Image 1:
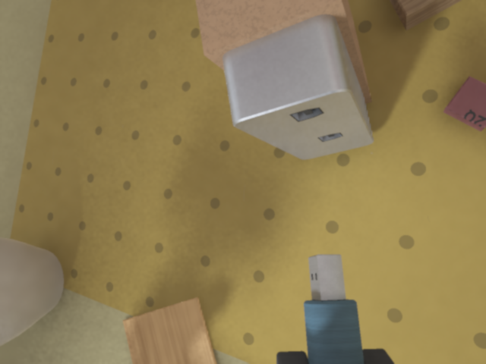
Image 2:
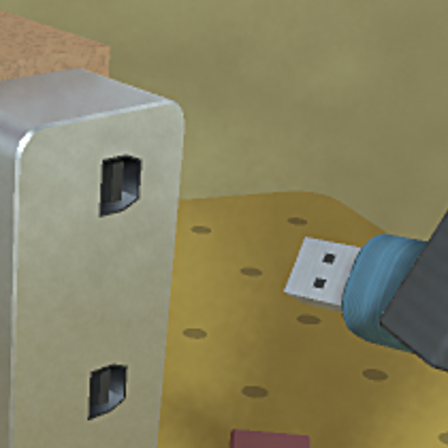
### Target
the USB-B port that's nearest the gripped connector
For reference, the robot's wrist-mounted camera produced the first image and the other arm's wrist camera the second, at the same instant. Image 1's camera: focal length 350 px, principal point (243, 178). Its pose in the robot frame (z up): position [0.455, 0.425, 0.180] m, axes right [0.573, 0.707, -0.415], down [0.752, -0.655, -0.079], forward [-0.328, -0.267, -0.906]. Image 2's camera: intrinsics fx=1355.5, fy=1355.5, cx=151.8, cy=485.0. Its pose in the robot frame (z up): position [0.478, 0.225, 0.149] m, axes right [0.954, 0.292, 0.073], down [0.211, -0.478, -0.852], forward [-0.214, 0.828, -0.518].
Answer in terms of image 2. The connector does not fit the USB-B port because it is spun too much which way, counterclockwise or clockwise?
clockwise
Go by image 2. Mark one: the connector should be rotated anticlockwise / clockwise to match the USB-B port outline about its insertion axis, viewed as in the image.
anticlockwise
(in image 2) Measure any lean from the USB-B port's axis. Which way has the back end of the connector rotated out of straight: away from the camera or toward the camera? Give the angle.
Toward the camera, 7.5°
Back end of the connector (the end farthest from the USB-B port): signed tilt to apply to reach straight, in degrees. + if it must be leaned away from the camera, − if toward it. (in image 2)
7.5°
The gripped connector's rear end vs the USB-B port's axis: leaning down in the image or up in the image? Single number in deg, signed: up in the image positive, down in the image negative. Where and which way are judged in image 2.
7.8
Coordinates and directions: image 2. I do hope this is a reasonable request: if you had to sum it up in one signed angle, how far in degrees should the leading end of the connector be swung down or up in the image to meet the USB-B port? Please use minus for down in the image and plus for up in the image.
+7.8°
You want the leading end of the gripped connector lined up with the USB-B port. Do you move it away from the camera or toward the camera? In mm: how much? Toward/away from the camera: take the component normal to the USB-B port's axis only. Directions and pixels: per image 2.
Away, 2.7 mm
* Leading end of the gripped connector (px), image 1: (324, 255)
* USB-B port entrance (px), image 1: (307, 114)
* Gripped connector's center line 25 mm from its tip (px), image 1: (334, 352)
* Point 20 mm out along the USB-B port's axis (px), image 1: (320, 179)
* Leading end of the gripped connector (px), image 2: (308, 273)
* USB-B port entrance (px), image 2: (120, 184)
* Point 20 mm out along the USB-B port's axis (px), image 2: (212, 222)
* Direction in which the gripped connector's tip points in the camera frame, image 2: [-0.65, -0.27, 0.71]
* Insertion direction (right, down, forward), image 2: [-0.69, -0.42, 0.59]
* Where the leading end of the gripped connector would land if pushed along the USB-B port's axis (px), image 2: (106, 187)
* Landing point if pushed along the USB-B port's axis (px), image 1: (298, 117)
